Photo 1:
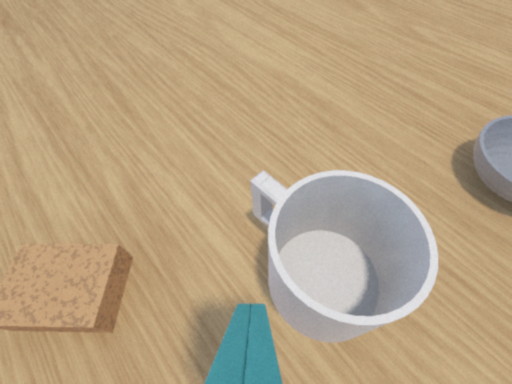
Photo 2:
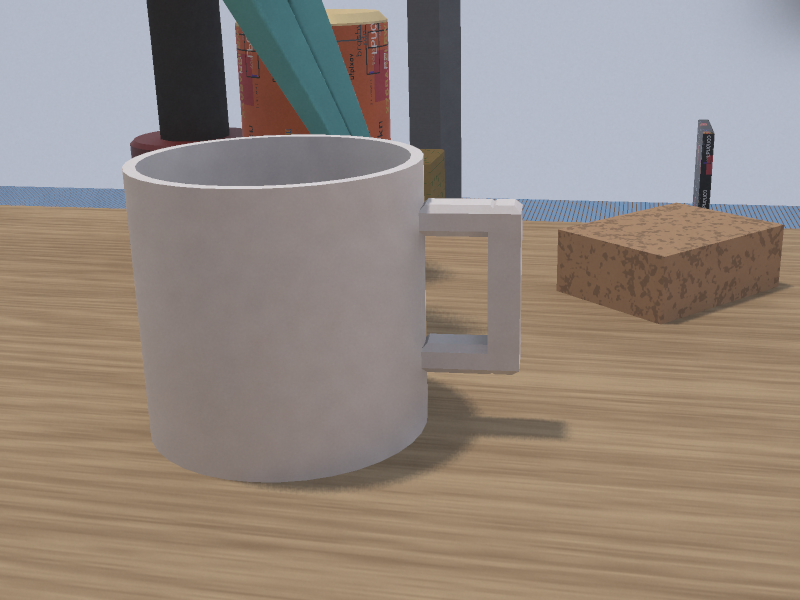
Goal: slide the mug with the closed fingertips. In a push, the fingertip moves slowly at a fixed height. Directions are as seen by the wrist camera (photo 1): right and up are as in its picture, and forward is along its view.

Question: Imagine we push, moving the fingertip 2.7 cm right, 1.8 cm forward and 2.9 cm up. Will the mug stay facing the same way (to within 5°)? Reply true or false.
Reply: false

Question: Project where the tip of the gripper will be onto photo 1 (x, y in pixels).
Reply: (299, 243)

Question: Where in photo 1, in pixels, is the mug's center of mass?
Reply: (325, 259)

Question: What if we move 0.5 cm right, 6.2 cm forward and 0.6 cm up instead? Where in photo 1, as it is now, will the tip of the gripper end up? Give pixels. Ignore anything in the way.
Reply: (260, 264)
